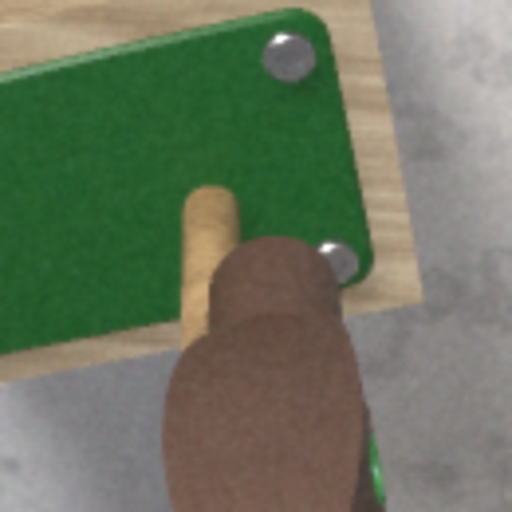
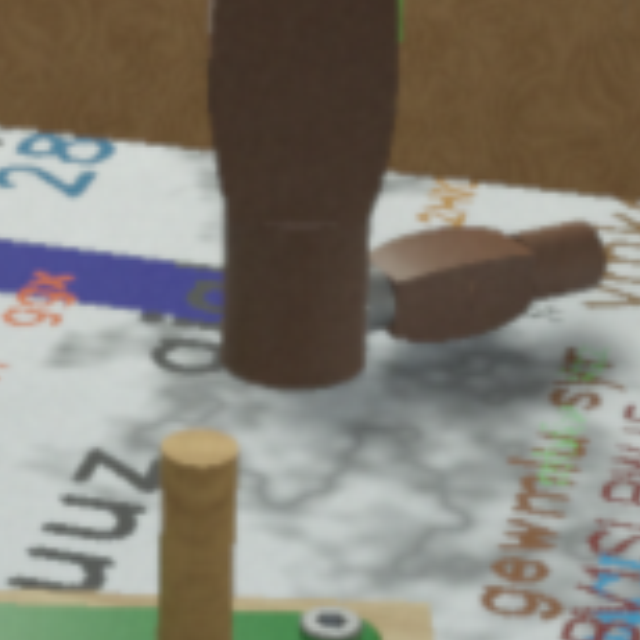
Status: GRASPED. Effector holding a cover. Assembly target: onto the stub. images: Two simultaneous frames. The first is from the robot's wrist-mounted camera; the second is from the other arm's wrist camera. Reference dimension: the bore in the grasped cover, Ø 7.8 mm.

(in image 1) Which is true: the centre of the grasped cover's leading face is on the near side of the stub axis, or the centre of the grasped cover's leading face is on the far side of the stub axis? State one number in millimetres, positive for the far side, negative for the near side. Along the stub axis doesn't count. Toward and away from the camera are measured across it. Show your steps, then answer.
Image 1: leading end at [274, 293], stub at [213, 352]
Image 2: leading end at [293, 364], stub at [200, 446]
Let g be the gap along the axis, d the offset away from image 1's camera, and s the offset to the right in image 1
s ≈ 6.9 mm
In image 1 it looks -6.2 mm out along the axis: 0.58 g + 0.81 d - 0.03 s = -6.2
In image 2 it looks 8.0 mm out along the axis: 0.88 g - 0.46 d - 0.08 s = 8.0
Solving: g = 4.3 mm, d = -10.4 mm
Answer: -10.4
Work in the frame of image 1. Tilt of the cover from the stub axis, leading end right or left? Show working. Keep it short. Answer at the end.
Leading end at [274, 293]
30 mm back along its center line: [278, 464]
If it were straight, that would be at [288, 482]
The difference has a component of 9.8 px left
At about 11.6 px/mm, that's 9.8 / 11.6 = 0.8 mm
Its back end leans asin(0.8 / 30) = 2° that way, so its leading end points right
Answer: right
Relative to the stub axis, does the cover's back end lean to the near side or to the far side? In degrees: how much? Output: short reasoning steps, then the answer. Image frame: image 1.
If it were straight, the cover would be seen about 33° from end-on
It's seen about 29° from end-on
Its back end leans 33 - 29 = 4° to the near side, so its leading end points to the far side
Answer: 4 deg to the near side
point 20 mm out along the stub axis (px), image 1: [214, 469]
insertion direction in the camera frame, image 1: [0.02, -0.64, 0.77]
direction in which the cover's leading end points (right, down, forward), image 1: [0.05, -0.59, 0.81]
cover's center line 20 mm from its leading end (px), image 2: [298, 160]
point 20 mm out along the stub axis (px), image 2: [206, 247]
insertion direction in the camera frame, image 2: [0.01, 0.87, 0.49]
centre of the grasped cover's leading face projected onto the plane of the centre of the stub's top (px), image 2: [291, 404]
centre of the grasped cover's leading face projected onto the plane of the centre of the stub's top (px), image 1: [272, 271]
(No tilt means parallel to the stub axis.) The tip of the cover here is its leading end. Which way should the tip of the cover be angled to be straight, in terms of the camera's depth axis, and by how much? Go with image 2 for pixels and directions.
Away from the camera, 4°
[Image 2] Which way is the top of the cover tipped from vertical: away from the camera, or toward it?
away
